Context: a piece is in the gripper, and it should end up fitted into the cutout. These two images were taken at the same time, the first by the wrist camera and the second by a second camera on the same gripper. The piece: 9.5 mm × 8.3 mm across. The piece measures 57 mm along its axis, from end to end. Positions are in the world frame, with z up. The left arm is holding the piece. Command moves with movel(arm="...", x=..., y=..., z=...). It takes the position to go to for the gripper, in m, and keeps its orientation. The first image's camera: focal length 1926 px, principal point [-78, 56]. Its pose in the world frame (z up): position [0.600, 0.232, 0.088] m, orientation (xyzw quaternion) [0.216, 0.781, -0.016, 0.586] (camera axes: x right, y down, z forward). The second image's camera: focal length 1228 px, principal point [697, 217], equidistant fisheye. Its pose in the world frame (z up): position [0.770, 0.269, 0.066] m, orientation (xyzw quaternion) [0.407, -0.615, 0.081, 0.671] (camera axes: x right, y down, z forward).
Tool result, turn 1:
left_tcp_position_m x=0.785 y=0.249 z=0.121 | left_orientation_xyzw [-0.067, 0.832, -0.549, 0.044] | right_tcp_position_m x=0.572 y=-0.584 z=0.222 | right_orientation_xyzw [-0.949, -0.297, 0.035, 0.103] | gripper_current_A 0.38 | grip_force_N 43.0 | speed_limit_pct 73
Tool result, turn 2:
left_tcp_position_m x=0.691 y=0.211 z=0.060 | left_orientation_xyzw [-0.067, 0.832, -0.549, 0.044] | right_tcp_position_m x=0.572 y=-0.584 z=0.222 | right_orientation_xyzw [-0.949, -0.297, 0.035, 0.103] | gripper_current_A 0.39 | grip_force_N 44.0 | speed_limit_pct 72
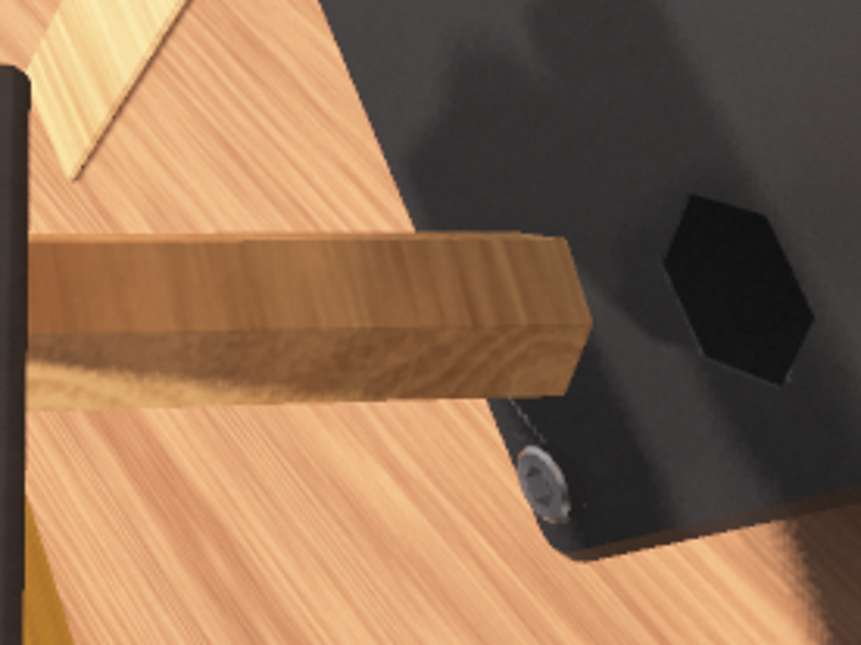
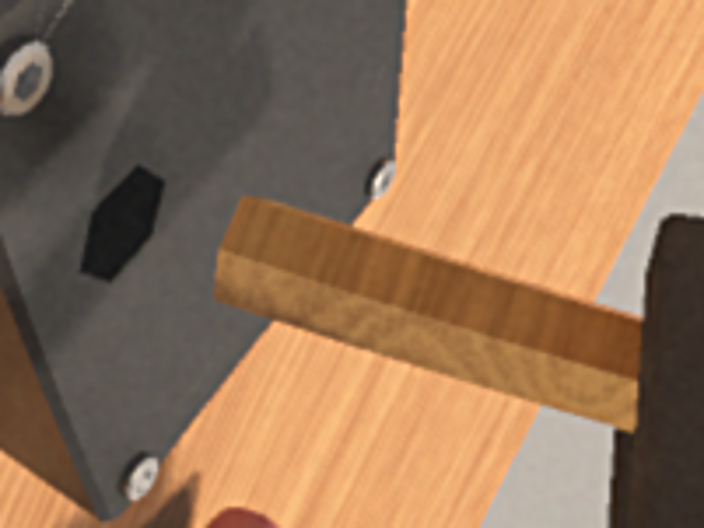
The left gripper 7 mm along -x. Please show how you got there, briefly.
Now at x=0.691 y=0.211 z=0.060
Move by x=-0.007 y=0.000 z=0.000
x: 0.691 - 0.007 = 0.684
y: 0.211 + 0.000 = 0.211
z: 0.060 + 0.000 = 0.060
Answer: movel(arm="left", x=0.684, y=0.211, z=0.060)

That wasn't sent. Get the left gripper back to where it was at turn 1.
movel(arm="left", x=0.785, y=0.249, z=0.121)
